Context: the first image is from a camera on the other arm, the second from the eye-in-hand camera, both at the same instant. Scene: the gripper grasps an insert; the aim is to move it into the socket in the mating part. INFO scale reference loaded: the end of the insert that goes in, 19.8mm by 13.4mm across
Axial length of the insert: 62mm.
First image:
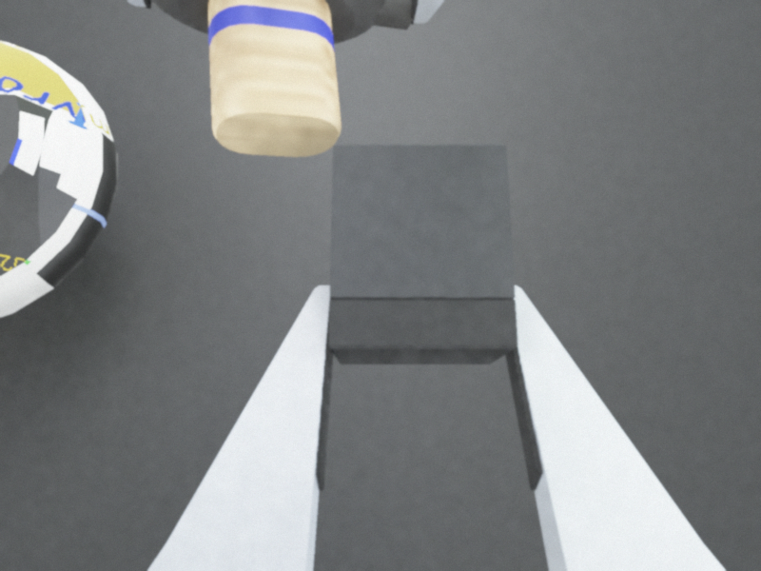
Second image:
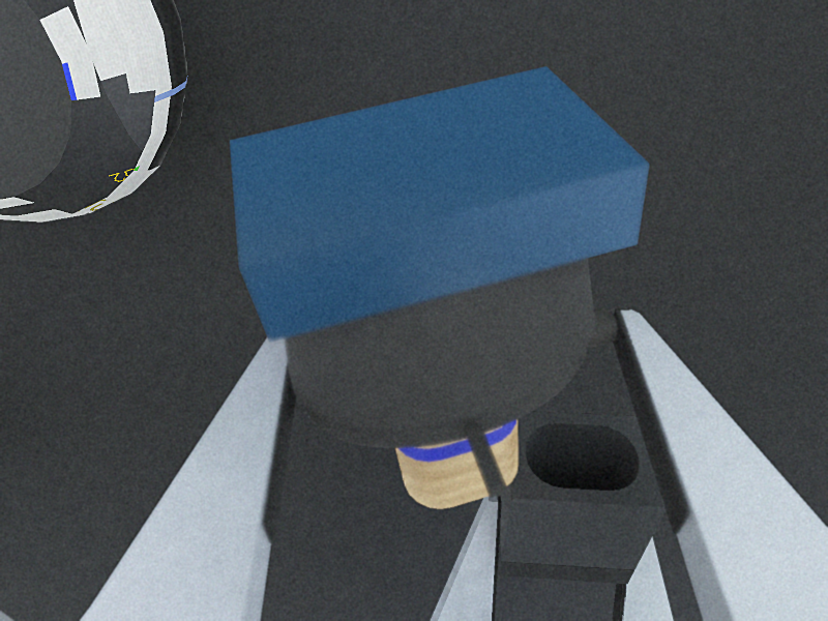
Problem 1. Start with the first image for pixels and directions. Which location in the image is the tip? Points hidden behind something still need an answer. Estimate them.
(278, 136)

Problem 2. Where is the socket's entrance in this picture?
(415, 171)

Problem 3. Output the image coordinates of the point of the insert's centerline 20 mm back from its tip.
(271, 27)

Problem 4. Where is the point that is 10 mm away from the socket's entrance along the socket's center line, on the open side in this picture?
(414, 117)

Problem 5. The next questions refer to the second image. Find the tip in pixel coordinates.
(460, 469)

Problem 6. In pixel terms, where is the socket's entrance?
(581, 455)

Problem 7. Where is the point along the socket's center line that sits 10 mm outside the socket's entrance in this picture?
(591, 422)

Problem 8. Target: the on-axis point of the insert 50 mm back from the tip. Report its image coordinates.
(429, 238)

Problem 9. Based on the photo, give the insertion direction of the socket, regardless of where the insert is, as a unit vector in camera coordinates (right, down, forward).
[0.02, 0.72, 0.70]

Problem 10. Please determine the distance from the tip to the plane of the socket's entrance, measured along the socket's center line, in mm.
3.1 mm

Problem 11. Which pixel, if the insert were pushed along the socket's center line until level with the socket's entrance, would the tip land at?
(459, 478)

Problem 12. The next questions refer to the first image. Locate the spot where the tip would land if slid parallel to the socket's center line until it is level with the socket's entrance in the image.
(277, 154)

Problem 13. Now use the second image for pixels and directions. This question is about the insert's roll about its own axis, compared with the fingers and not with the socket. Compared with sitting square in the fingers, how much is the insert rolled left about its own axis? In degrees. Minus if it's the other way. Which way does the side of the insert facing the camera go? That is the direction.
-13

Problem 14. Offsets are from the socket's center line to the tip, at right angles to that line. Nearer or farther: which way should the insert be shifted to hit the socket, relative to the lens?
Farther

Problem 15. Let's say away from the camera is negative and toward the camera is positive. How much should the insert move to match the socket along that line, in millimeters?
-10.2 mm

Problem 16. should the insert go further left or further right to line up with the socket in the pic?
further right

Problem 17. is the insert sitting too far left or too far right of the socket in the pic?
too far left

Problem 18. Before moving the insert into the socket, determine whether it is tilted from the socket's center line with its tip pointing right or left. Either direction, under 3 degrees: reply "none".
Right

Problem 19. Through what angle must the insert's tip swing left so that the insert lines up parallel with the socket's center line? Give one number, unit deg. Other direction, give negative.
6

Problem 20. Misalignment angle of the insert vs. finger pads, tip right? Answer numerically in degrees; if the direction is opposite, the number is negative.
6

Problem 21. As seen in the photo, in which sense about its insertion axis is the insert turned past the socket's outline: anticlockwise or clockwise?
anticlockwise
